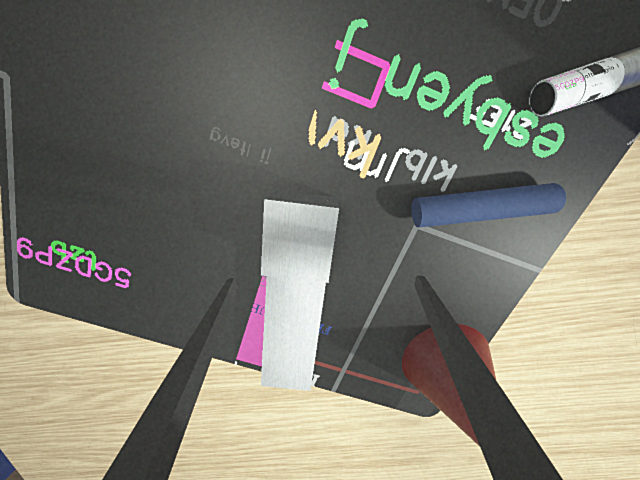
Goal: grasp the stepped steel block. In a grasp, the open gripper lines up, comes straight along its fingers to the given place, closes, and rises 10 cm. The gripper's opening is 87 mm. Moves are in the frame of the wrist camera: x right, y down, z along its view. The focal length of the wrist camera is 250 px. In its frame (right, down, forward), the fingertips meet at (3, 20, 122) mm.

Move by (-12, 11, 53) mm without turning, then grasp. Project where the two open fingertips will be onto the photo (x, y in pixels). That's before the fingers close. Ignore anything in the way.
(243, 285) and (368, 283)

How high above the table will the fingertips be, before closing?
10 mm

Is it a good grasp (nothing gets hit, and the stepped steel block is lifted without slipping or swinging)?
Yes

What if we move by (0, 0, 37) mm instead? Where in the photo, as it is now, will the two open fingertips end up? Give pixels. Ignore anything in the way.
(255, 272) and (393, 270)

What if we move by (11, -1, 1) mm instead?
(259, 279) and (437, 276)
